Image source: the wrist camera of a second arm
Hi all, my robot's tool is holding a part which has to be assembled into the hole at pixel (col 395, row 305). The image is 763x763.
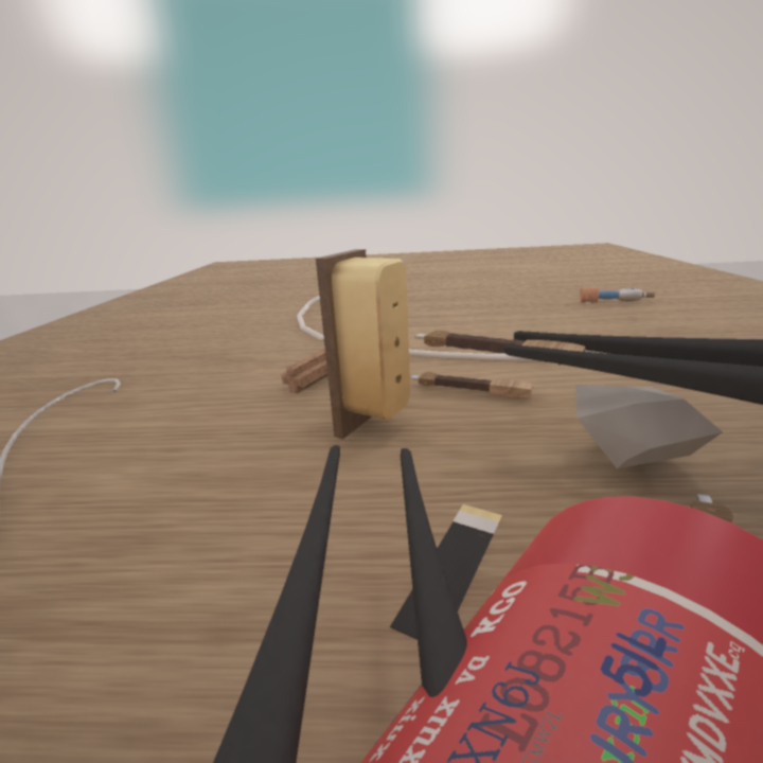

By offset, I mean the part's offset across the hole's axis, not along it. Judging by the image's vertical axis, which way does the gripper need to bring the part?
Up

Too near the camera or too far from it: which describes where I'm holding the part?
Too far from it.

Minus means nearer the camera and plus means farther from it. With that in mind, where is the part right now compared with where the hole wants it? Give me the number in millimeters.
+10.9 mm
